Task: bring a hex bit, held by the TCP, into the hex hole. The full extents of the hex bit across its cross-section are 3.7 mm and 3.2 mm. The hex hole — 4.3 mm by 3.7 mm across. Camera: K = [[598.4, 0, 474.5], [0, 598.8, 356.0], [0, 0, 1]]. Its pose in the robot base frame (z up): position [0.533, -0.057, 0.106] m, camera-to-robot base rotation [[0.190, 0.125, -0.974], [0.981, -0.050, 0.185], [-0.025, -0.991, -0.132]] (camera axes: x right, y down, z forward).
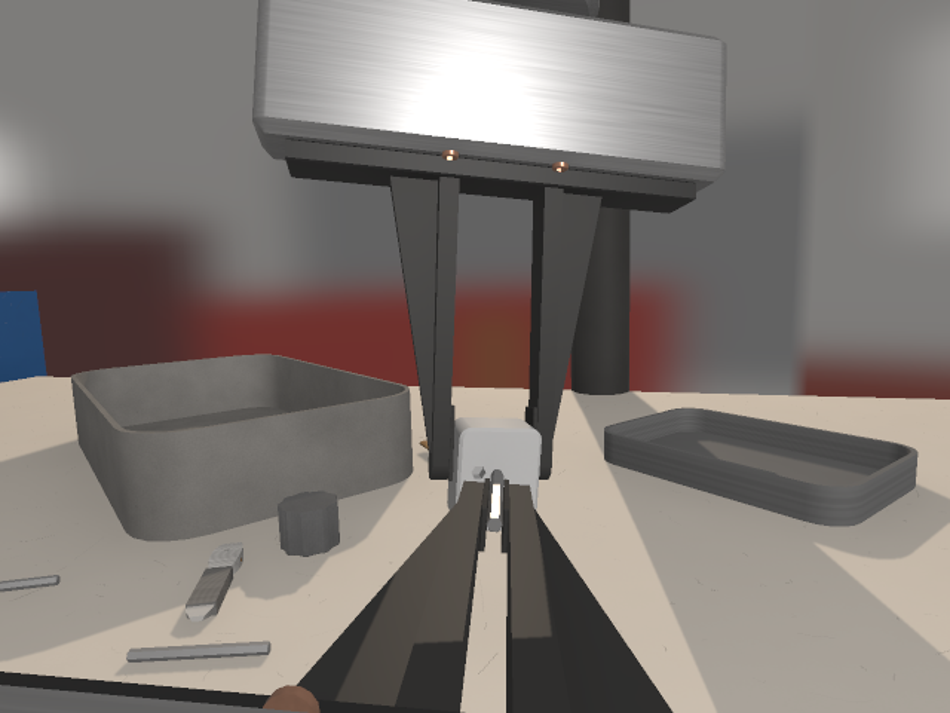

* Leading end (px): (497, 474)
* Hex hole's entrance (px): (478, 472)
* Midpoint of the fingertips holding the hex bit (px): (495, 497)
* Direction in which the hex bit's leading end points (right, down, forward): [0.05, -0.08, 1.00]
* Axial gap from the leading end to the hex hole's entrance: 2.2 mm
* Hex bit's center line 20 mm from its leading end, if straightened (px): (515, 498)
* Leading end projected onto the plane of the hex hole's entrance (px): (495, 472)
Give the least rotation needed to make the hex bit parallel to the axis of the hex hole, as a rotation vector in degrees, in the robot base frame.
[0, 1, 14]
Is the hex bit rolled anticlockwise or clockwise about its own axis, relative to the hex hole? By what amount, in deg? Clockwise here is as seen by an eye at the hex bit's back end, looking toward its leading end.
Can't tell exactly from this view: somewhere between 16.0° clockwise and 12.0° anticlockwise. A closer look or another angle would help.
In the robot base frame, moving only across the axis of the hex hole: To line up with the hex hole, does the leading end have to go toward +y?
No
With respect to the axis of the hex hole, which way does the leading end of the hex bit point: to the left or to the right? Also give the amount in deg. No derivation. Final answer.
14.0° right
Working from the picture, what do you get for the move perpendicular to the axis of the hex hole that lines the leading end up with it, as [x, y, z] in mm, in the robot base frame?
[0.0, -5.0, 0.5]
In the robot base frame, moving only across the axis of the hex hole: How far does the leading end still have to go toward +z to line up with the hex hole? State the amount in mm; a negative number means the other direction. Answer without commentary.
0.5
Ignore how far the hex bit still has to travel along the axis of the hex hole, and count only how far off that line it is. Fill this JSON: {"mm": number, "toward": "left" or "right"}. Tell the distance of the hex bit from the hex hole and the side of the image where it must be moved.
{"mm": 5.0, "toward": "left"}
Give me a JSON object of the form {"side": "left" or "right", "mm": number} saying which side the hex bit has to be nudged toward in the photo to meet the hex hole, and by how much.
{"side": "left", "mm": 5.0}
